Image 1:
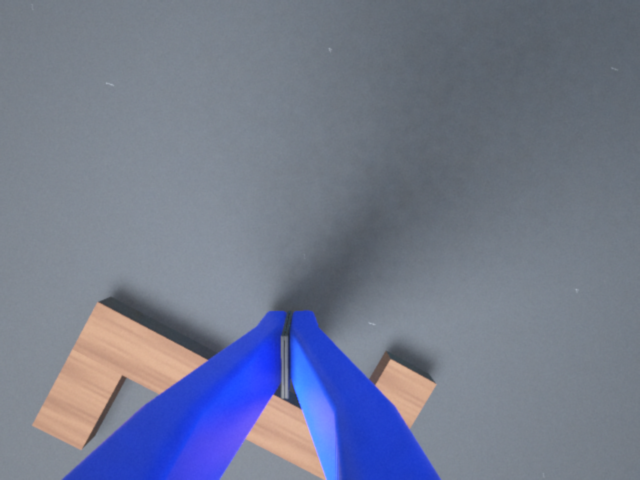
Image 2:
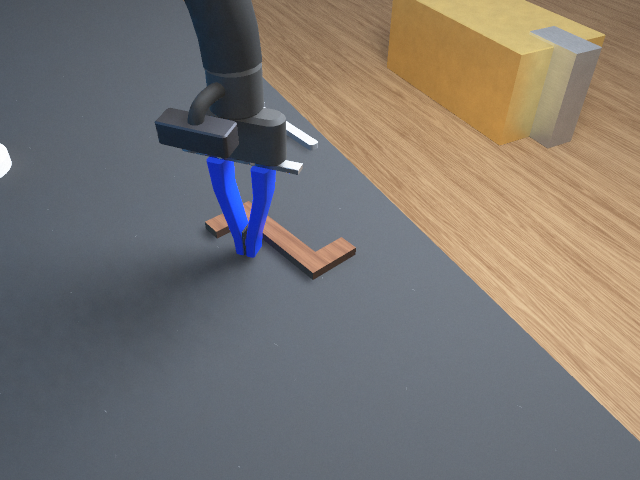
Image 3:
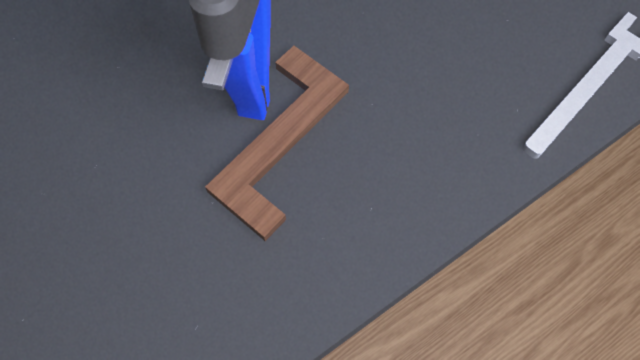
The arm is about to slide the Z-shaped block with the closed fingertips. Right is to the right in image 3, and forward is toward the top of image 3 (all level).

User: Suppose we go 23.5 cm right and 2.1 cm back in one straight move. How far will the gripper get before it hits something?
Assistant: About 1.2 cm
